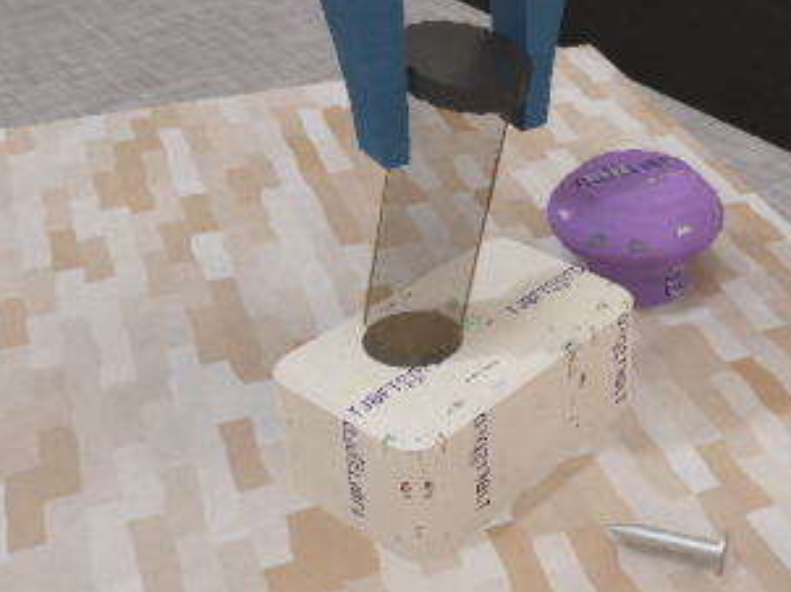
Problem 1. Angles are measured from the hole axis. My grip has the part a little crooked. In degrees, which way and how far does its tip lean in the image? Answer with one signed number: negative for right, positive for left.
12°
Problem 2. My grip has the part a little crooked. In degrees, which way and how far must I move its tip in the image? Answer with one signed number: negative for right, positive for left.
-12°
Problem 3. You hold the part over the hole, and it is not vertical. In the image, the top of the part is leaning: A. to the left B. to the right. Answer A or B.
B
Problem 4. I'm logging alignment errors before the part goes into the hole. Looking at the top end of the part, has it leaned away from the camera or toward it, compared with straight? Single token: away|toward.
toward
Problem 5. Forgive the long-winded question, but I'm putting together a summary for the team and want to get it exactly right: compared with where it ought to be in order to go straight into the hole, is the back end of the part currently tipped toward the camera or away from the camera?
Toward
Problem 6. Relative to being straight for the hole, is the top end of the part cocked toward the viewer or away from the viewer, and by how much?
Toward the viewer, 6°
